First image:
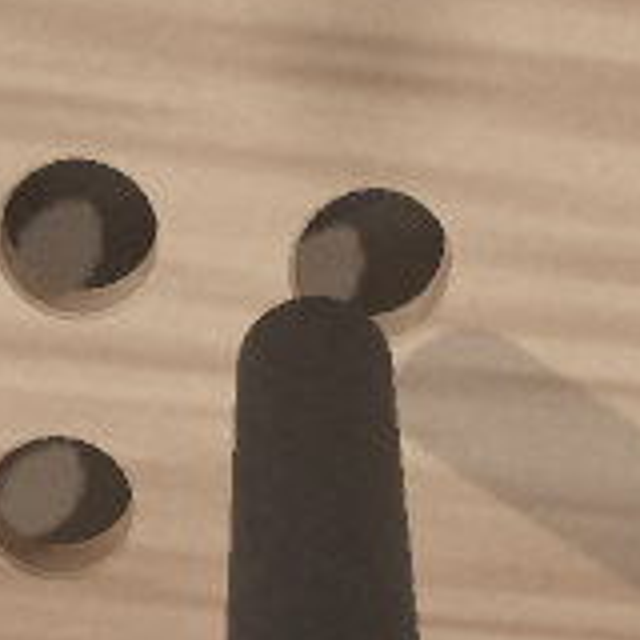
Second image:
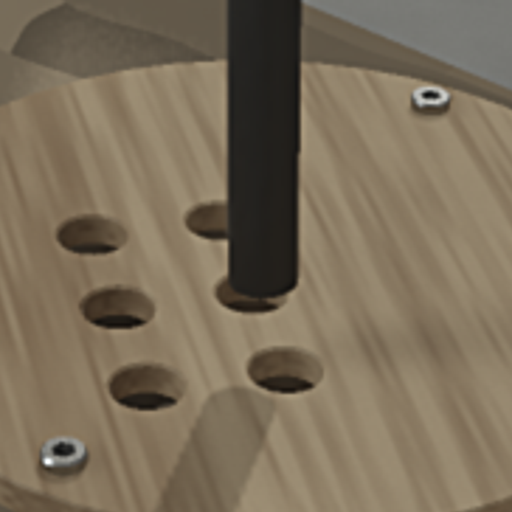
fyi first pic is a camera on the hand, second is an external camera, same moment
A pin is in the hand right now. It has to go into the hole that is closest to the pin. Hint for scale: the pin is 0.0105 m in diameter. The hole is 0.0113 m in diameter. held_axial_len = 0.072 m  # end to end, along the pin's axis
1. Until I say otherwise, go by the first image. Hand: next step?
Tilt the pin's back end 2° right, pivoting on its leading end. Shift the pin 5 mm right and 1 mm toward the camera. Then slide it straight in.
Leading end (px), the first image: [314, 370]
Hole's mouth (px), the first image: [373, 268]
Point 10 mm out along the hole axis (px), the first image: [383, 319]
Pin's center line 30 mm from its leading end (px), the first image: [320, 582]
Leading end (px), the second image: [263, 279]
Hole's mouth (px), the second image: [285, 369]
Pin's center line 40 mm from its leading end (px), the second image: [263, 34]
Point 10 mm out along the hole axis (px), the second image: [288, 313]
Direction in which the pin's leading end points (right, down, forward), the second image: [0.02, 0.84, 0.54]
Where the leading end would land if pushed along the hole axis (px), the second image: [260, 353]
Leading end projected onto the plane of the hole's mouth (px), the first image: [304, 298]

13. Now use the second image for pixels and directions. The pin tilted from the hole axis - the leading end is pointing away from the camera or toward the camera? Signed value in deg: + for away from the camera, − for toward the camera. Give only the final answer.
-2

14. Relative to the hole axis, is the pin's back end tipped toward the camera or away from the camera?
Away
